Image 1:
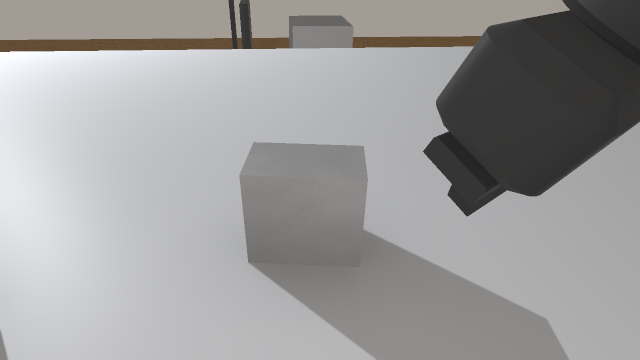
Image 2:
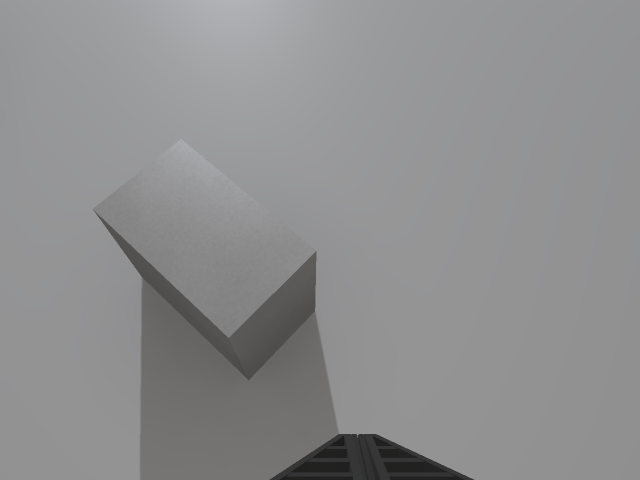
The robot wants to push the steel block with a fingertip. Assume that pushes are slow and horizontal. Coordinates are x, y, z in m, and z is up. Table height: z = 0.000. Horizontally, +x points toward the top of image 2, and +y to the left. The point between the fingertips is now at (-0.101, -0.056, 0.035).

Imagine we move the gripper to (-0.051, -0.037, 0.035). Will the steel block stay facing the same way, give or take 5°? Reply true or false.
false

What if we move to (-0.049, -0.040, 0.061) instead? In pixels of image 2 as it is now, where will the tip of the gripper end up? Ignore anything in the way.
(285, 188)

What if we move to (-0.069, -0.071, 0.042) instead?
(423, 308)

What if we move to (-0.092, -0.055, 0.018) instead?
(348, 427)

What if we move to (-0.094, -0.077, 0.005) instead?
(427, 442)
